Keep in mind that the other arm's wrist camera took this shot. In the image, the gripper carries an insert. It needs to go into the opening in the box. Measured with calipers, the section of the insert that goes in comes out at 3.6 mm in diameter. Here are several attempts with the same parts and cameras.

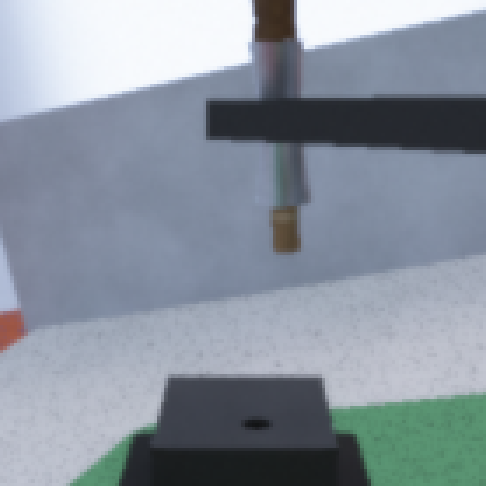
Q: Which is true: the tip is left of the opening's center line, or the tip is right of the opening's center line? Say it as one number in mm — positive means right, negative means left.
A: +3.7
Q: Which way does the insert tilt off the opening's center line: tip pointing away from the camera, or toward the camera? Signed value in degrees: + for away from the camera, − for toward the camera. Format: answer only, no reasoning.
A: +4
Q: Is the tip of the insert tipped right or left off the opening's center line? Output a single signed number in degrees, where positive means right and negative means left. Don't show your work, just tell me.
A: +3
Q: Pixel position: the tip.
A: (286, 249)
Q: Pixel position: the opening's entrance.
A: (256, 423)

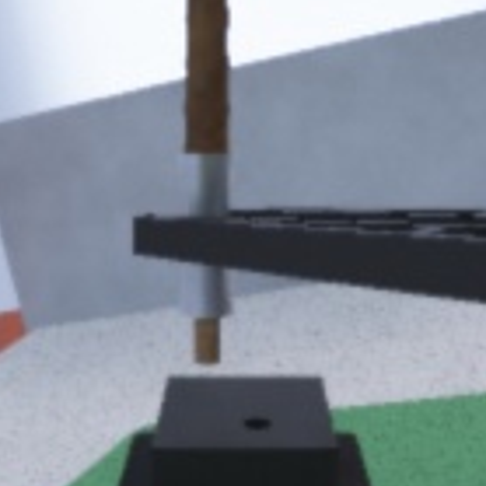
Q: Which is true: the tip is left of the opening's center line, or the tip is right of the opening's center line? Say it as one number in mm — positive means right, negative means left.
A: -6.5
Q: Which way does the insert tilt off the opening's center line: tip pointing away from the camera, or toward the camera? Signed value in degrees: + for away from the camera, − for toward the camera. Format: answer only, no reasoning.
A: -5
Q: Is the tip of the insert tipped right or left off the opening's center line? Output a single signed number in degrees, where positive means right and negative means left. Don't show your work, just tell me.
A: 0
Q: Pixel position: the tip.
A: (207, 362)
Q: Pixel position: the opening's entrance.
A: (256, 423)

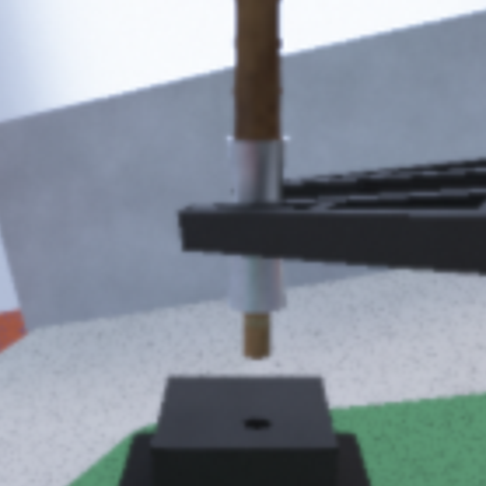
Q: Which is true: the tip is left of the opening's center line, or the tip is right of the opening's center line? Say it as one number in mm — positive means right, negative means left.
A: 0.0
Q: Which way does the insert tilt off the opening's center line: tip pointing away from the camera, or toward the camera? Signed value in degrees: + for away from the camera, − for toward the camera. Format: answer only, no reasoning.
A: 0
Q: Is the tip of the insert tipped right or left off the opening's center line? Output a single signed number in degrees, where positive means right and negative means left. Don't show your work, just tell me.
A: 0
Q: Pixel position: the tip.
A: (257, 355)
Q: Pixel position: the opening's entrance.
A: (256, 423)

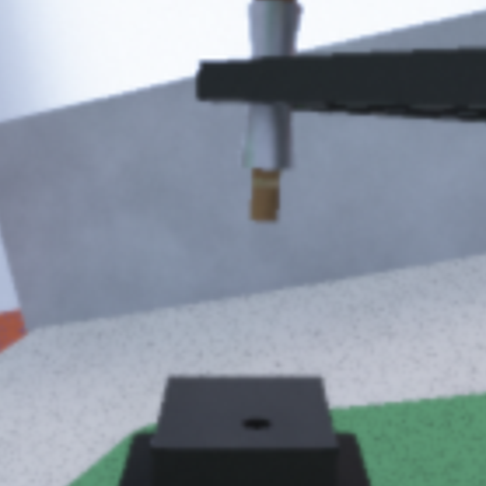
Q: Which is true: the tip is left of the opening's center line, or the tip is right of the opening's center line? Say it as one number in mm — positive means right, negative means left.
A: +0.8
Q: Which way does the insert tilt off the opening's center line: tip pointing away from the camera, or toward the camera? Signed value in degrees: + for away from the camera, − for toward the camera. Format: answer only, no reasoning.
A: -6
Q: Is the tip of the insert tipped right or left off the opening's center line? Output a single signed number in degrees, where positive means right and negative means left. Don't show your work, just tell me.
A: -3
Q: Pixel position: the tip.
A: (263, 220)
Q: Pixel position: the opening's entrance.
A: (256, 423)

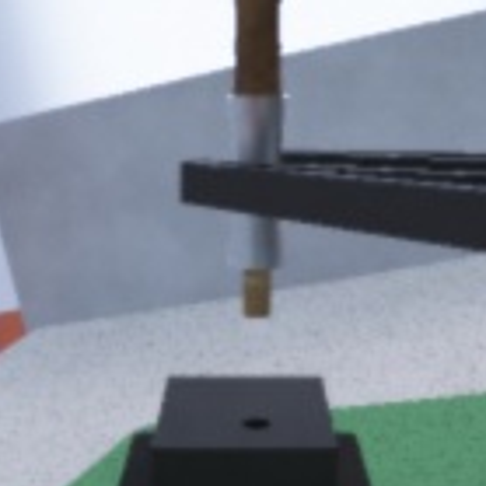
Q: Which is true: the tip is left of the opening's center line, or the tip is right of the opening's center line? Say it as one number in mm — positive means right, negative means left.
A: 0.0
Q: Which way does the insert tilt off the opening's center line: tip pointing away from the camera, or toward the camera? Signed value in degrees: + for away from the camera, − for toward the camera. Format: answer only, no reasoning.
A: 0
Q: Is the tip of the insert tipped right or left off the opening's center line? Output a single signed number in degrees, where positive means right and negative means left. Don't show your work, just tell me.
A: 0
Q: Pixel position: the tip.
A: (257, 314)
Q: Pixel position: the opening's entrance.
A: (256, 423)

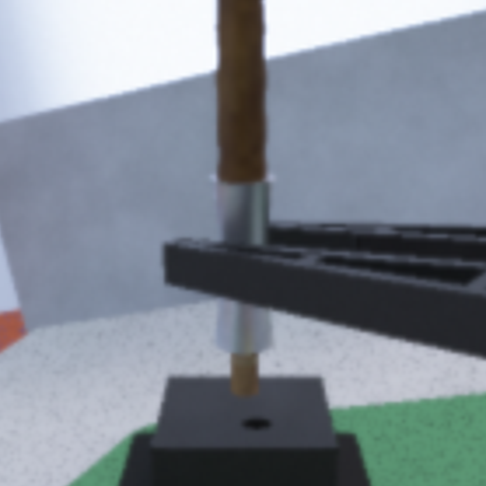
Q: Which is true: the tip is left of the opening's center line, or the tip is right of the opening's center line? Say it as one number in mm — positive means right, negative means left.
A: -1.5
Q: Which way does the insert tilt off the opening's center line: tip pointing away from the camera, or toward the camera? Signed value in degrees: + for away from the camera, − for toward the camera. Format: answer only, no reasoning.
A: +6
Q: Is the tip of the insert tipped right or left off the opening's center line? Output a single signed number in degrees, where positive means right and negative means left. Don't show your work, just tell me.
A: +1
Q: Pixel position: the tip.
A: (245, 390)
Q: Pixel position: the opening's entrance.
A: (256, 423)
